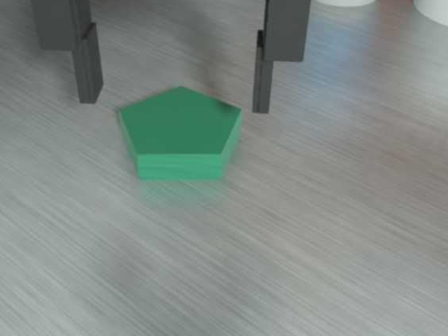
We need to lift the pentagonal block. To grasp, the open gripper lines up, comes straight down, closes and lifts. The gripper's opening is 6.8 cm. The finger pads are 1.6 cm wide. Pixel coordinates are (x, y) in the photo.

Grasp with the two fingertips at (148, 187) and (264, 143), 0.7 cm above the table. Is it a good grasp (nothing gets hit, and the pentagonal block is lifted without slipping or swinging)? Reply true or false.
false
